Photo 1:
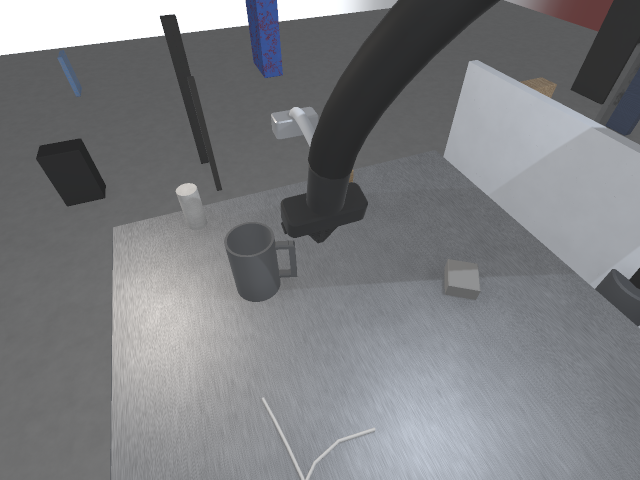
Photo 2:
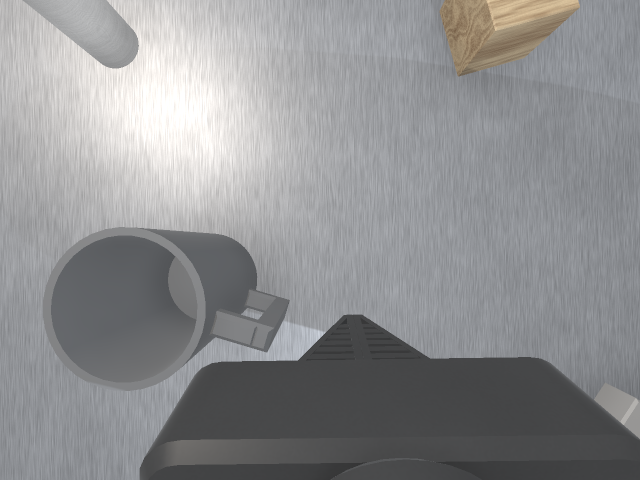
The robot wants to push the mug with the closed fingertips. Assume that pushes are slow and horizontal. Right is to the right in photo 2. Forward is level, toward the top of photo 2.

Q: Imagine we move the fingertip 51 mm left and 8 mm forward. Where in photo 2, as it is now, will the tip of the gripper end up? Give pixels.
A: (251, 307)

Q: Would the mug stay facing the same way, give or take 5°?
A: Yes
